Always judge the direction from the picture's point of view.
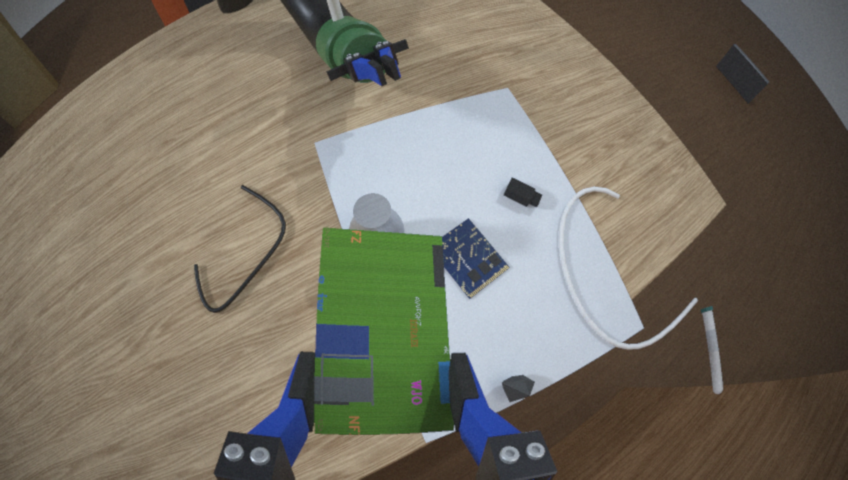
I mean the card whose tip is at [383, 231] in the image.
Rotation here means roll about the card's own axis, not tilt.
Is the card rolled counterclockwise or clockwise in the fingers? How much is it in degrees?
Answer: 8 deg clockwise
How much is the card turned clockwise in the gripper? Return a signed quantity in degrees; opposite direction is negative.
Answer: 8
